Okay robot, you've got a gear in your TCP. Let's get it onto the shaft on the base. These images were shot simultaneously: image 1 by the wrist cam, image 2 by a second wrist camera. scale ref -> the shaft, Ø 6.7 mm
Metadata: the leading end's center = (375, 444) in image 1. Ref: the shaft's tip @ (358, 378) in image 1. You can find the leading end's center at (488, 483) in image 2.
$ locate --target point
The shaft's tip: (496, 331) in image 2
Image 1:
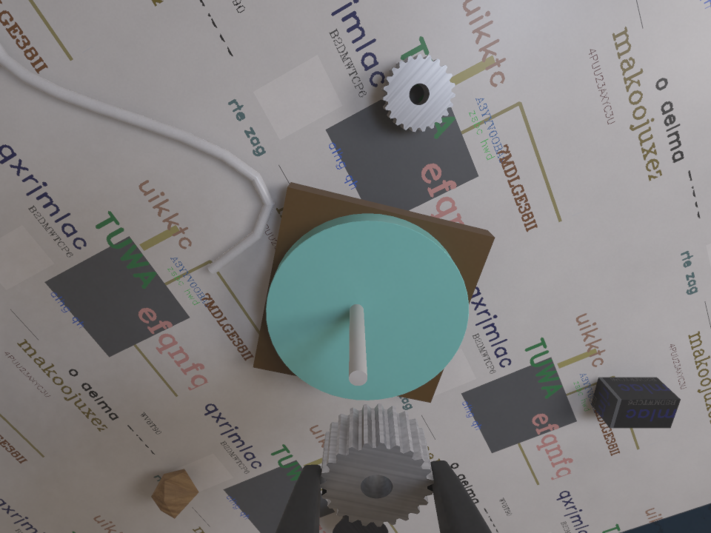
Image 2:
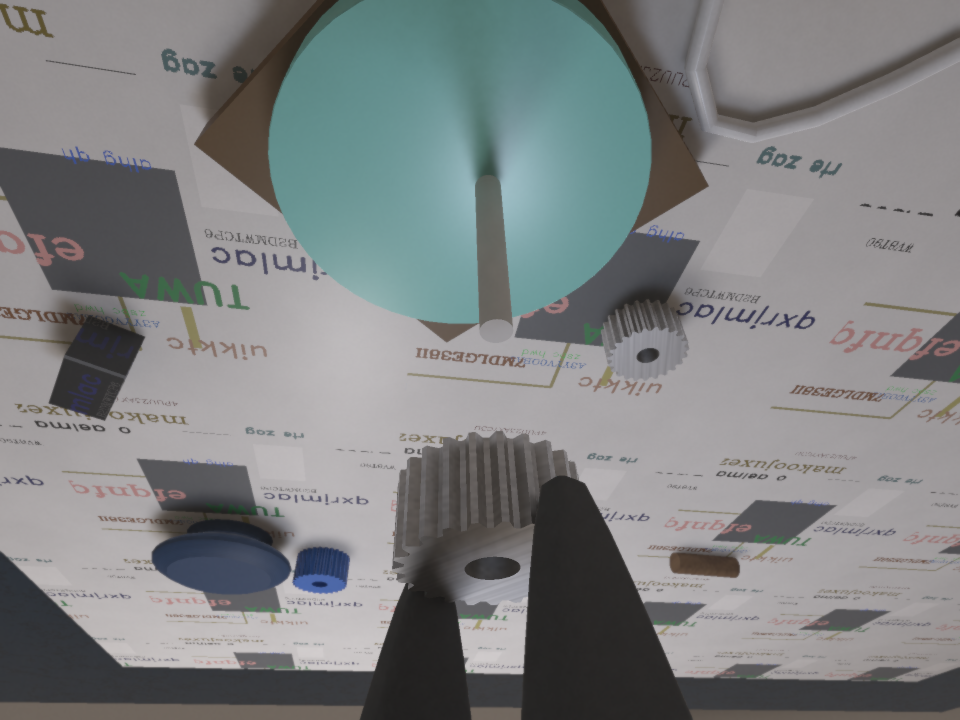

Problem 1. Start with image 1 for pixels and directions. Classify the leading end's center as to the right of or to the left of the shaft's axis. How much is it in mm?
4 mm right
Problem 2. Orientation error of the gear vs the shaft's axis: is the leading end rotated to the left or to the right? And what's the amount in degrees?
1 degree right
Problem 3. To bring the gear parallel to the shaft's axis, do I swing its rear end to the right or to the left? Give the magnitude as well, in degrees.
1 degree right
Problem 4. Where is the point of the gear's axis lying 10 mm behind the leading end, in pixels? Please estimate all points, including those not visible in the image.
(376, 472)
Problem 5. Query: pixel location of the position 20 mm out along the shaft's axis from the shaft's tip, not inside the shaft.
(358, 417)
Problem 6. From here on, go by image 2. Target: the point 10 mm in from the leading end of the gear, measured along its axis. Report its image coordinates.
(491, 540)
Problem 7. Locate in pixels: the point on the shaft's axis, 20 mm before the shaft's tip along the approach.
(501, 413)
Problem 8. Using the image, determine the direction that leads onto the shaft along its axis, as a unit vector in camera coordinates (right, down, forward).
[-0.02, -0.75, 0.66]
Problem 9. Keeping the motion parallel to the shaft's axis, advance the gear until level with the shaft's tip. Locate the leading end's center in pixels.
(483, 344)
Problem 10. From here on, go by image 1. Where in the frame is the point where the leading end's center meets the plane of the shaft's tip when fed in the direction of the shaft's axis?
(370, 377)
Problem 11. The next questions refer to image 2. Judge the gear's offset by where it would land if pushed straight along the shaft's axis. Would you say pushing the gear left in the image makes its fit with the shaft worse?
Yes
